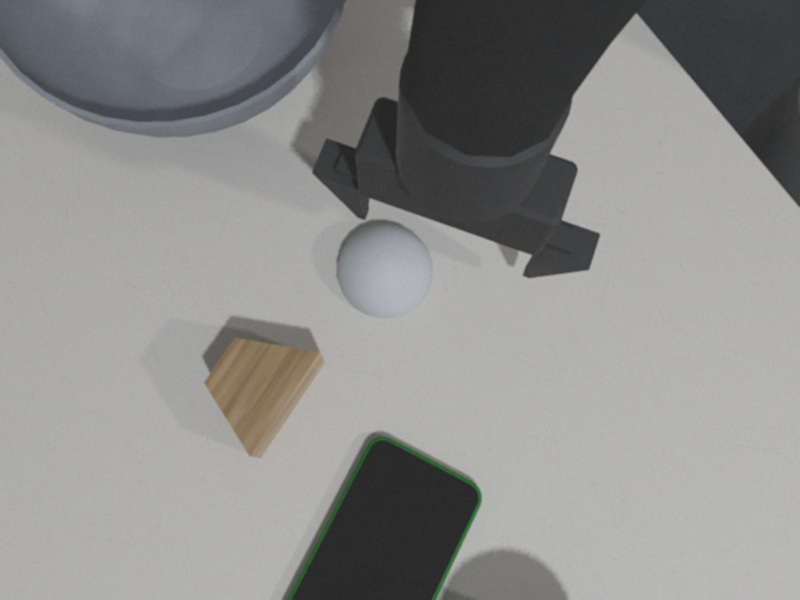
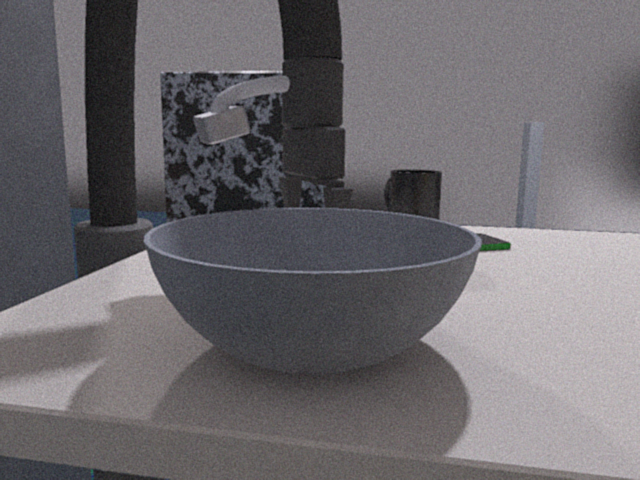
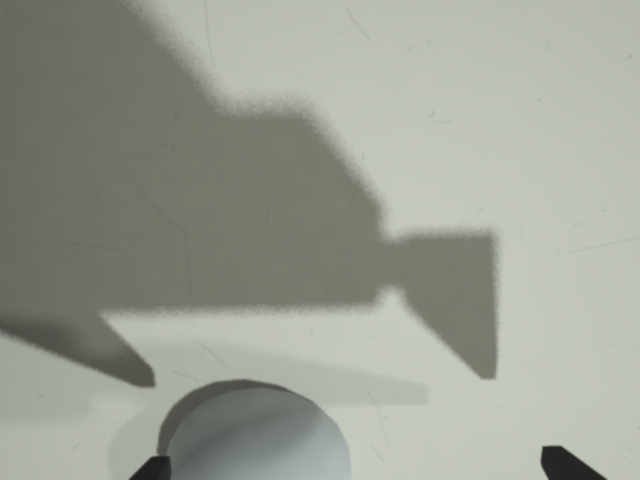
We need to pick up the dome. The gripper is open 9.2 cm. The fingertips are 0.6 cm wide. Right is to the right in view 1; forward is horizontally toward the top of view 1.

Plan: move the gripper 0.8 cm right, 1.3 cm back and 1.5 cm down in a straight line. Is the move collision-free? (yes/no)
no
